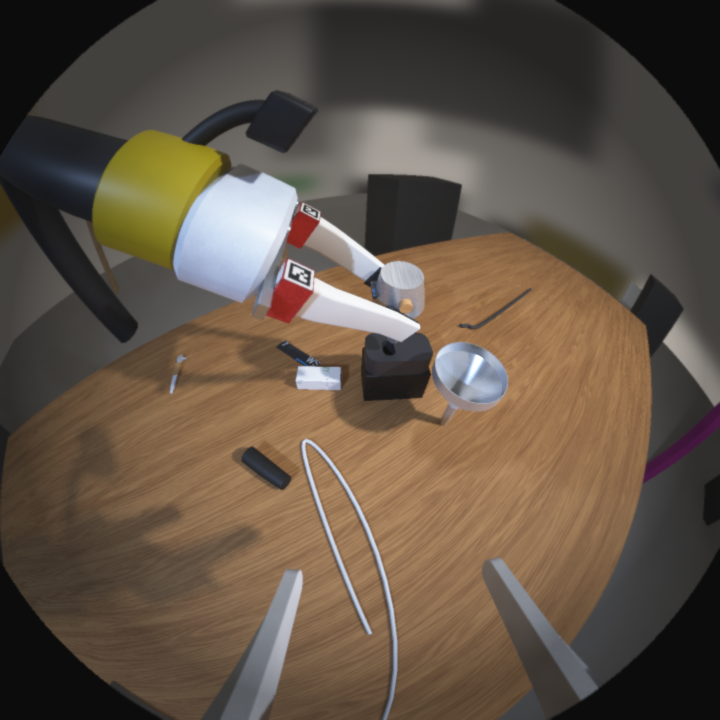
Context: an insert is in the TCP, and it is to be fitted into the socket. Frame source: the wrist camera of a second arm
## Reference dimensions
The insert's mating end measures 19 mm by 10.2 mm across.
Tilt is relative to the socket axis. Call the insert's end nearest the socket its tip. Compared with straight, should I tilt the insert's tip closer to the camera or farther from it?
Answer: Closer to the camera.
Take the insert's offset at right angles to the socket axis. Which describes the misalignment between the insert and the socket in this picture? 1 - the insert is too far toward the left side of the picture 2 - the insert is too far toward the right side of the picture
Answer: 2
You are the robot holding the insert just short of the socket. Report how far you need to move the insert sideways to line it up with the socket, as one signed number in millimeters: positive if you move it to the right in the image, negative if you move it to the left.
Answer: -2 mm
